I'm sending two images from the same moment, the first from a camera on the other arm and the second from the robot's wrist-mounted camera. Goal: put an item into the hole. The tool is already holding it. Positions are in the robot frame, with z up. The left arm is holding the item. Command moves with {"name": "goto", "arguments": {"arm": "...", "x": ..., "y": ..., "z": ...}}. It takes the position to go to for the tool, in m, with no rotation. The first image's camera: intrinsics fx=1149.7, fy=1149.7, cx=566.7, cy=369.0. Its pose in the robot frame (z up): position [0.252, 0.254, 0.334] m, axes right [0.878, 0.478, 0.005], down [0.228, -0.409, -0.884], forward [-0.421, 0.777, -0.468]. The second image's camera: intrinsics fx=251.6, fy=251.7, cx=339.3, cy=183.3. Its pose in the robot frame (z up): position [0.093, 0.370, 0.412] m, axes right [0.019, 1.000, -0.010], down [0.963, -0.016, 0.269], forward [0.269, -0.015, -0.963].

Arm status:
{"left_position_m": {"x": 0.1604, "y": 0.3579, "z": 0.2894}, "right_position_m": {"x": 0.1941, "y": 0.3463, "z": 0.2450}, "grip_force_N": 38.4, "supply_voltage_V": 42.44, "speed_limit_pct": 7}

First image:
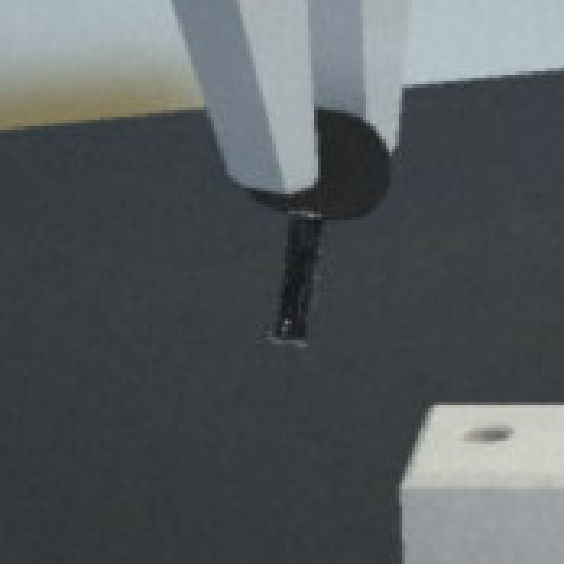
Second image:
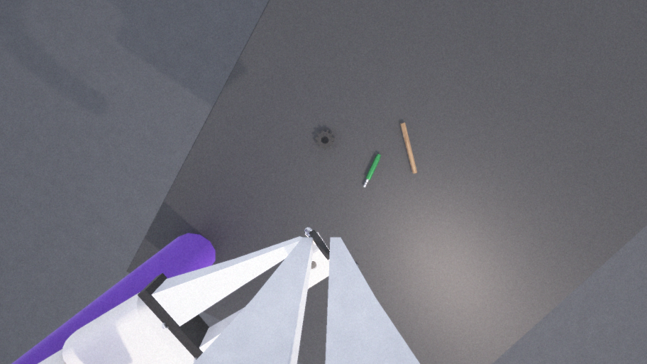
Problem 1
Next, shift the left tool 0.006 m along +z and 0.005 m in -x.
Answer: {"name": "goto", "arguments": {"arm": "left", "x": 0.1554, "y": 0.3579, "z": 0.2954}}
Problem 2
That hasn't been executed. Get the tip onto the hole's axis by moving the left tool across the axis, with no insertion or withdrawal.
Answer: {"name": "goto", "arguments": {"arm": "left", "x": 0.1872, "y": 0.3600, "z": 0.2917}}
